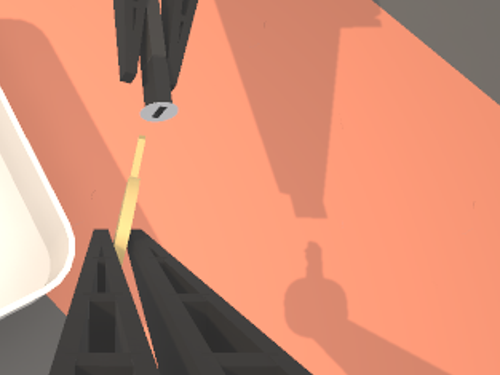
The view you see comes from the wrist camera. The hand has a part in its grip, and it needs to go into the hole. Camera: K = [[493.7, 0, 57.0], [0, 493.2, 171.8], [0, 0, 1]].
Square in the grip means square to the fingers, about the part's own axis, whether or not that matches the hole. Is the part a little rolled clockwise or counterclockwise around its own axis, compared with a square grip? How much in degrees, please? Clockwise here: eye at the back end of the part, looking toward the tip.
Can't tell exactly from this view: somewhere between 6° clockwise and 29° counterclockwise. I'd look again from closer, or from another side.
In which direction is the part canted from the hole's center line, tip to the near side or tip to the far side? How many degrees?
far side, 8°
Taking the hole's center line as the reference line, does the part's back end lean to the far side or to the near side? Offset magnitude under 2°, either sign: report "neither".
near side
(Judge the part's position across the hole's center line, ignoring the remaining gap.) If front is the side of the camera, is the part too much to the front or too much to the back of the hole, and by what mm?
Too much to the front, 6.7 mm.
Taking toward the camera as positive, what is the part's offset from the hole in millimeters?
6.7 mm
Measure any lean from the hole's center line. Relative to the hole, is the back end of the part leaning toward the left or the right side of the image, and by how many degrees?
Toward the left side, 14 degrees
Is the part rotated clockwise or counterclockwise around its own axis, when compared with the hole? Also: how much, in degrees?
Hard to tell from this view: somewhere between 12° clockwise and 22° counterclockwise. I'd look again from closer, or from another side.
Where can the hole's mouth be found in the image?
(159, 112)
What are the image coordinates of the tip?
(142, 137)
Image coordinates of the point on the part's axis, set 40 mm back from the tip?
(117, 253)
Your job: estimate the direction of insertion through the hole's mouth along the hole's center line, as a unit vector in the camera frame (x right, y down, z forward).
[-0.02, -0.91, 0.40]
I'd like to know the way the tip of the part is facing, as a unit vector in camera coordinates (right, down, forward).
[0.25, -0.85, 0.46]
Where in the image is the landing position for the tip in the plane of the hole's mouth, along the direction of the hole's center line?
(138, 104)
